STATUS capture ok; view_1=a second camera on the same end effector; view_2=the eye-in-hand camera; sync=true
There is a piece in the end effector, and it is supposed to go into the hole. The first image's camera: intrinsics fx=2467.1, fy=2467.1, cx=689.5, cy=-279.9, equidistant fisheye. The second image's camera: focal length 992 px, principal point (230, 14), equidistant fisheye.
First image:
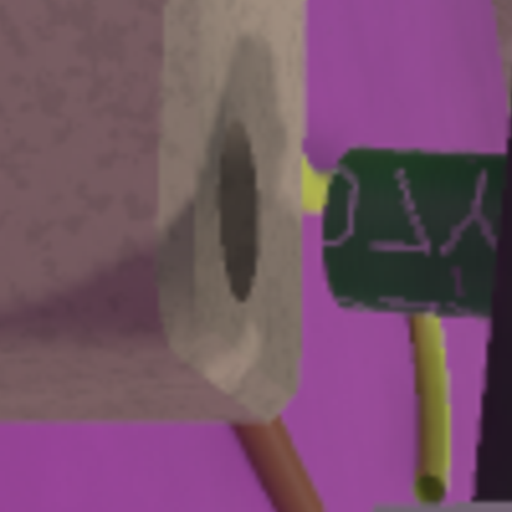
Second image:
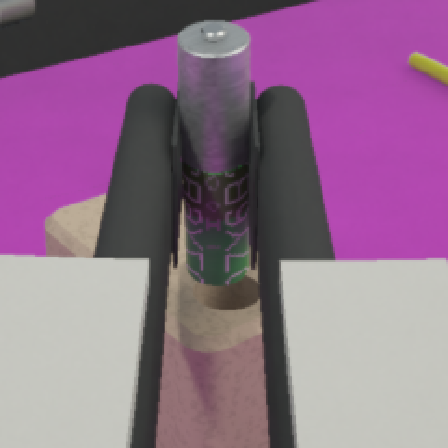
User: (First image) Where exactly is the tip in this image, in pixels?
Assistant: (345, 227)

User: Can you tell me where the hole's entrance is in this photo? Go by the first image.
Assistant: (239, 210)

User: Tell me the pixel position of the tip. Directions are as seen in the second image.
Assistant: (217, 266)

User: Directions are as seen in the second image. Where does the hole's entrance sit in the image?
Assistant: (227, 290)

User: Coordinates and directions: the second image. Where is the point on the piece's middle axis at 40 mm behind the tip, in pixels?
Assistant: (213, 60)

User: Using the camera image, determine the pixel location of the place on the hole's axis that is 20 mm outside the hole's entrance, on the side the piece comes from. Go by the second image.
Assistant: (229, 191)

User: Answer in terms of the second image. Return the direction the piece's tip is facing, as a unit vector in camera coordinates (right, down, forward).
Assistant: [0.01, 0.89, 0.46]

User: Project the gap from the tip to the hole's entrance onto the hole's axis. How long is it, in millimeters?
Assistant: 7.9 mm

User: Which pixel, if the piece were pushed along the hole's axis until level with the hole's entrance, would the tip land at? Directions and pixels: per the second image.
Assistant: (217, 304)

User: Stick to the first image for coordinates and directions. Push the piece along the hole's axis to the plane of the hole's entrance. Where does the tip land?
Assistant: (224, 230)

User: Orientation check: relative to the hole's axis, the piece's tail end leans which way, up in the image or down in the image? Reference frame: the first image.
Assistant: Down

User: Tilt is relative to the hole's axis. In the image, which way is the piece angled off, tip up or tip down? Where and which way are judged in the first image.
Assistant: Tip up

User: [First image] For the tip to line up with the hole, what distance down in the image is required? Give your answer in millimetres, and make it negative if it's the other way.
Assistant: -1.3

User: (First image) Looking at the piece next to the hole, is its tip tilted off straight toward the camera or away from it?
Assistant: Its tip is tilted off away from the camera.

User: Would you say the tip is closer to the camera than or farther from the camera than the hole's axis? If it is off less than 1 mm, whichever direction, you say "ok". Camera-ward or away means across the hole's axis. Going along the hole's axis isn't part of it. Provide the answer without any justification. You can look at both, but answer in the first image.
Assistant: Closer
